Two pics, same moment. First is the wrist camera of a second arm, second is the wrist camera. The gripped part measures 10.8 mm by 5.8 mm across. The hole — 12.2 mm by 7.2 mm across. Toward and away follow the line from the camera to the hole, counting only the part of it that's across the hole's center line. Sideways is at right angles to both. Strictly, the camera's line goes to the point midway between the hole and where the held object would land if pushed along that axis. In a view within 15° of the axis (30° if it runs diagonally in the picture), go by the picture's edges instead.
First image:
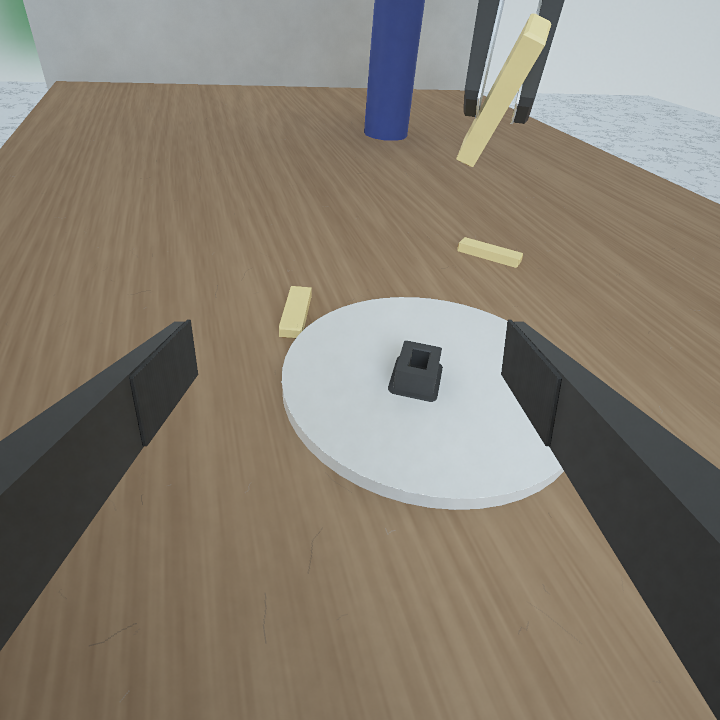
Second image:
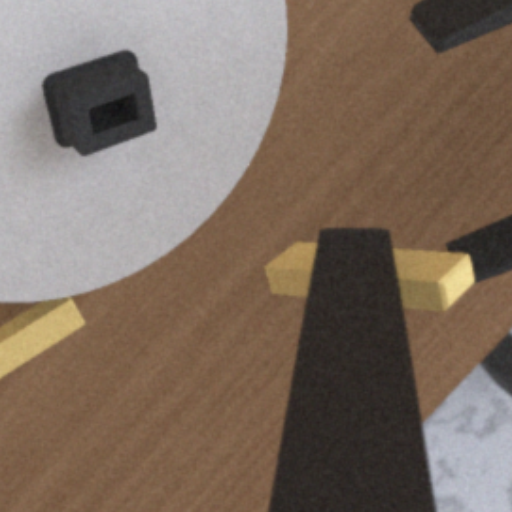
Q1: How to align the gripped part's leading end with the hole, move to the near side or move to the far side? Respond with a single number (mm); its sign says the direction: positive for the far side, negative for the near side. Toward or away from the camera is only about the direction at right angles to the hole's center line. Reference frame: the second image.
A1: 4

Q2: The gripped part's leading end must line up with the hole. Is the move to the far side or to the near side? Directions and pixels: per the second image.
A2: Far side

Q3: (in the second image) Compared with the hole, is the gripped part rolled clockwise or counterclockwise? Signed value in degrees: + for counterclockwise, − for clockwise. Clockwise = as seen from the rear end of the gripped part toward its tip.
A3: -2

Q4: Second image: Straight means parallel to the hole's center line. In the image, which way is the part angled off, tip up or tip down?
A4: Tip down

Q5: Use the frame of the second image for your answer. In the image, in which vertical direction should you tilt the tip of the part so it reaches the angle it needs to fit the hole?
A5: Up

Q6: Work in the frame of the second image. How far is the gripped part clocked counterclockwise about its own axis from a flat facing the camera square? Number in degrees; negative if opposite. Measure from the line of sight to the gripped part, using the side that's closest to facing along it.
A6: 30

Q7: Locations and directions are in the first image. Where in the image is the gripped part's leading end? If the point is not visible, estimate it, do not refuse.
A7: (467, 154)

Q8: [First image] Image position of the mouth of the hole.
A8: (419, 358)

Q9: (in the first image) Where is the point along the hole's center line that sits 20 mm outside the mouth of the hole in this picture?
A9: (427, 317)

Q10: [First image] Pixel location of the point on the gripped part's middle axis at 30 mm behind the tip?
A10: (517, 64)

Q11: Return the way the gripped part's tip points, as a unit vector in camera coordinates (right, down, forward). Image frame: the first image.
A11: [-0.25, 0.43, 0.87]

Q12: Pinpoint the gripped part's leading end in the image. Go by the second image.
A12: (281, 266)

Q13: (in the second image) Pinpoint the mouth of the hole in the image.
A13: (114, 115)

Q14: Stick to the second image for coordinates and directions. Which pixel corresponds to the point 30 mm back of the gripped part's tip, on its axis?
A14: (411, 278)

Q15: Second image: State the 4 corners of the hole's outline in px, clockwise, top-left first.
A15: (88, 110), (134, 94), (138, 120), (94, 135)

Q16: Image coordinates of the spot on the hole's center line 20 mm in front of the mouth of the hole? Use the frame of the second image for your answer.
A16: (152, 148)

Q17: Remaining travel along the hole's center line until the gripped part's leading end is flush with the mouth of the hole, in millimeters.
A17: 80 mm

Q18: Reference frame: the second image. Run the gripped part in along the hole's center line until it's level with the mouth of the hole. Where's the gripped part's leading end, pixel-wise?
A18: (101, 107)

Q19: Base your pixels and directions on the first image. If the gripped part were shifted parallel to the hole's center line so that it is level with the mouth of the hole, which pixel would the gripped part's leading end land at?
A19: (428, 355)
